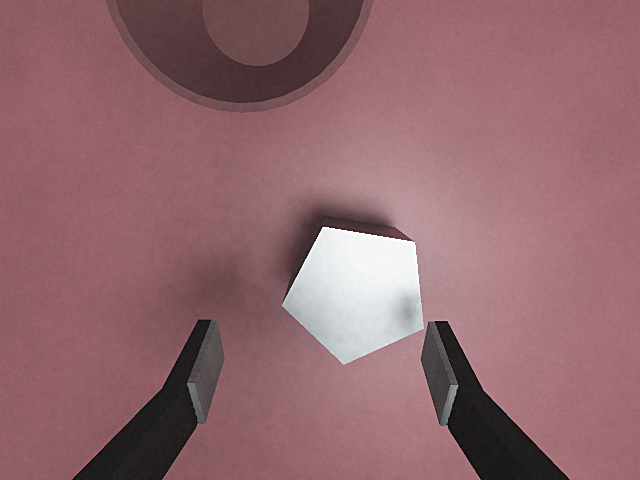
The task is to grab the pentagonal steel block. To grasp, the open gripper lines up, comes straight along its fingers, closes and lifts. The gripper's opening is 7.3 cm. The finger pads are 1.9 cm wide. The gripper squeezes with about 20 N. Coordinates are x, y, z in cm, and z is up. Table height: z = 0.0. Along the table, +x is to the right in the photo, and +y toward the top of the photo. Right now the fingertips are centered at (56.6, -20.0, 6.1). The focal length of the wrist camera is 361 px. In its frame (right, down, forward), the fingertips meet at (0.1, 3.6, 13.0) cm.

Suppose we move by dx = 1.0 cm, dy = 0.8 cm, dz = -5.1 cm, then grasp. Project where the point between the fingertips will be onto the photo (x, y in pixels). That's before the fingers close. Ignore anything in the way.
(342, 278)

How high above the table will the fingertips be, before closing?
1.0 cm

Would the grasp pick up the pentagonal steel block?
Yes

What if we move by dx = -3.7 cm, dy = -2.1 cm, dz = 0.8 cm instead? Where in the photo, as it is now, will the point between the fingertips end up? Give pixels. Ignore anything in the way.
(215, 405)

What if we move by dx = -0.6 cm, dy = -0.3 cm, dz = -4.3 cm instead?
(310, 305)

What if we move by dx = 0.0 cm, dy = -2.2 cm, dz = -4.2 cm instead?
(322, 343)

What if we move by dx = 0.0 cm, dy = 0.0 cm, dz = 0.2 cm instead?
(322, 342)
